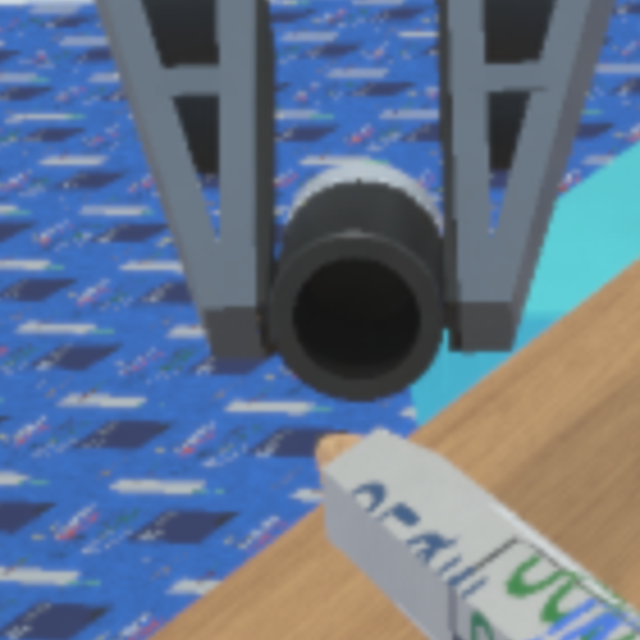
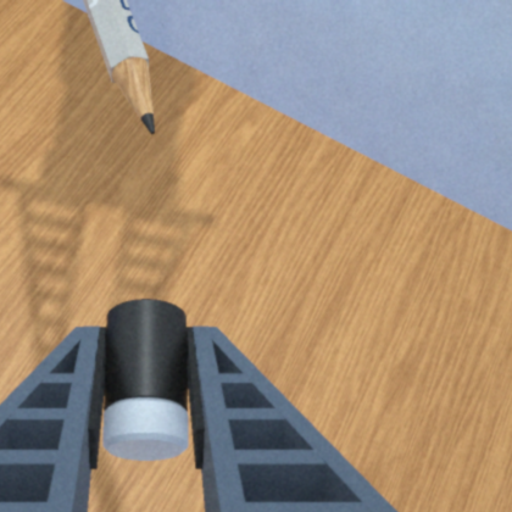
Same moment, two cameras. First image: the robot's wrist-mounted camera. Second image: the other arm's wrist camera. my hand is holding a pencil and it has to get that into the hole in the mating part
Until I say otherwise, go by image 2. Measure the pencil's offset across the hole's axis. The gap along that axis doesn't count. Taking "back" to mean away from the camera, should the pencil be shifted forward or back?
back
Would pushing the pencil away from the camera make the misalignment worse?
No
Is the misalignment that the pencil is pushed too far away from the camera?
No
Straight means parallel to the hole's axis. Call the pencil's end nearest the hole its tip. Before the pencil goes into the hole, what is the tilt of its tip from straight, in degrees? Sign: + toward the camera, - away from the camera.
-4°
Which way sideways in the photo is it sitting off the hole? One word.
right
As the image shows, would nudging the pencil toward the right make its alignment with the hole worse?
Yes
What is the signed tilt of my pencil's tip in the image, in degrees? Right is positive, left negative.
17°
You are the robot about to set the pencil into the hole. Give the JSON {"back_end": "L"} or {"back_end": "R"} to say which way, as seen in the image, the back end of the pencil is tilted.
{"back_end": "L"}
